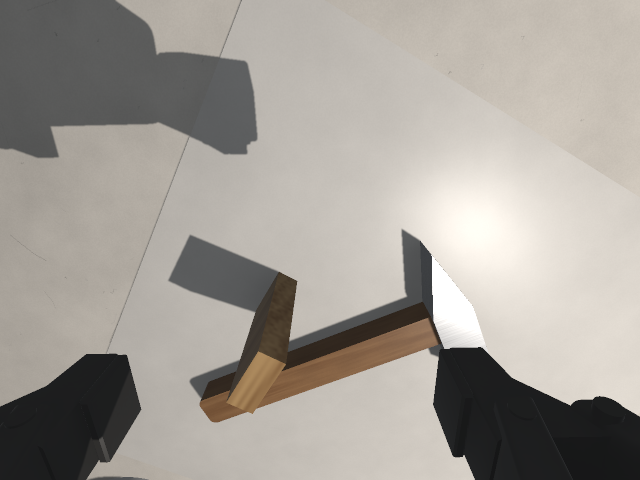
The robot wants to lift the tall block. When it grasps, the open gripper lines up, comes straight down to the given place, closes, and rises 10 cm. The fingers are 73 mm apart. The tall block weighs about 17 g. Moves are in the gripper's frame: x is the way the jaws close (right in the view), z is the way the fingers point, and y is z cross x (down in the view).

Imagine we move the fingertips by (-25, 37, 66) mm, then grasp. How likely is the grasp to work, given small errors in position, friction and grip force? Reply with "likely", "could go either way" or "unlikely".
likely
